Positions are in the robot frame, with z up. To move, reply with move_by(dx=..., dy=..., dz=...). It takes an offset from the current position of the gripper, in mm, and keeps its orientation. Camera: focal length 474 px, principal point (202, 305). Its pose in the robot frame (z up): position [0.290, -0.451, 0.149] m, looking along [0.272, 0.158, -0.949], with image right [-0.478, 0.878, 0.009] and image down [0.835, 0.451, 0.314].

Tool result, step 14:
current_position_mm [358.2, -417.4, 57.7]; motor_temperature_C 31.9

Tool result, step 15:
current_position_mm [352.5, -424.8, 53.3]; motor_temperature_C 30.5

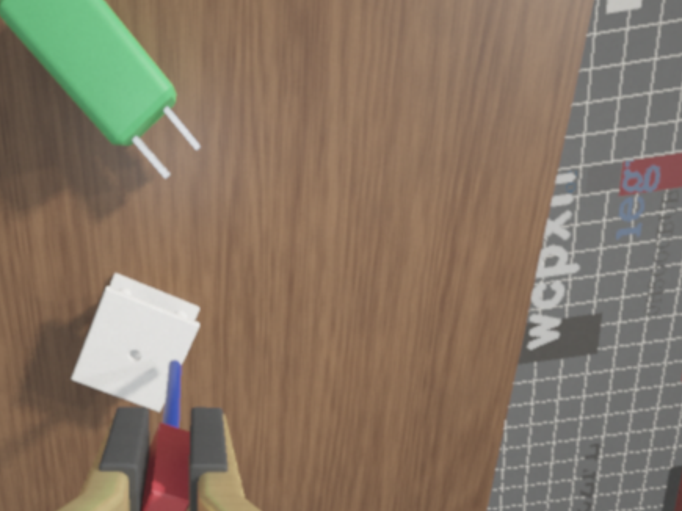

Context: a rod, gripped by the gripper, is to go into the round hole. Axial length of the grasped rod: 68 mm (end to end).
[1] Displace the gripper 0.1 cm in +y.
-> move_by(dx=0.0, dy=1.0, dz=0.0)
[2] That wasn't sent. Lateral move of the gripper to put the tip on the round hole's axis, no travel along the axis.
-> move_by(dx=5.5, dy=-12.7, dz=0.0)
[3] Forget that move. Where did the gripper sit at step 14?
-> [358.2, -417.4, 57.7]
